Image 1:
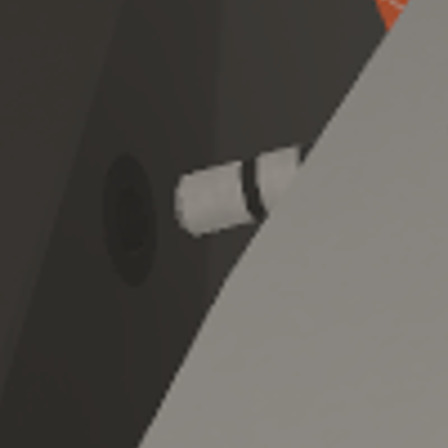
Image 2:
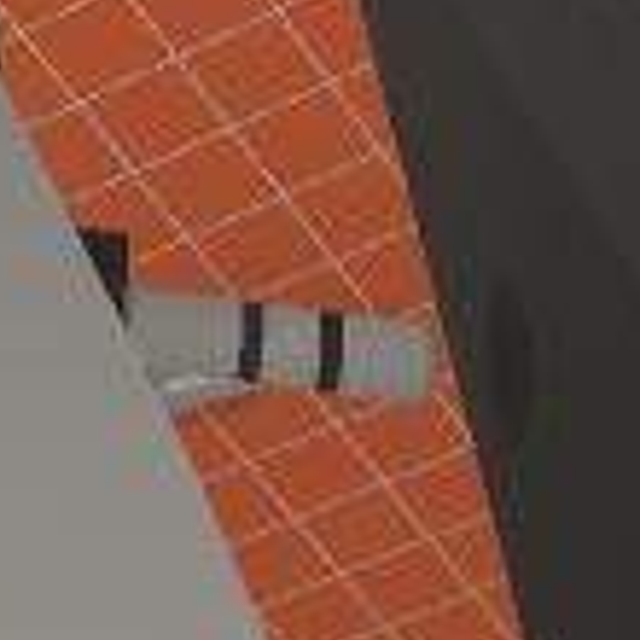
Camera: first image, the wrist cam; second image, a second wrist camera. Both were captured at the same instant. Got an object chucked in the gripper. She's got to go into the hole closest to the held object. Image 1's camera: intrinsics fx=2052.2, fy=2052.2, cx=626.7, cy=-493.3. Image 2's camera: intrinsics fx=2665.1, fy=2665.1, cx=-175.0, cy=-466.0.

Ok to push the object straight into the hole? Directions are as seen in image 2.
No. Tilt the object's back end 5.8° down in the image and 4.3° towards the camera, pivoting on its tip. Then push it straight in.
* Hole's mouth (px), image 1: (130, 219)
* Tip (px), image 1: (181, 207)
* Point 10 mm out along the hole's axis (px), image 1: (289, 190)
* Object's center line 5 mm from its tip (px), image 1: (263, 186)
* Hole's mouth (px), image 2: (507, 363)
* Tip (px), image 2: (432, 364)
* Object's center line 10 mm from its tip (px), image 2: (207, 336)
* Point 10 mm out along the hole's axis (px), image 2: (284, 359)
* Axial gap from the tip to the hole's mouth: 3 mm
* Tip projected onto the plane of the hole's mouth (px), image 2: (506, 365)
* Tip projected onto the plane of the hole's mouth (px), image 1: (129, 217)
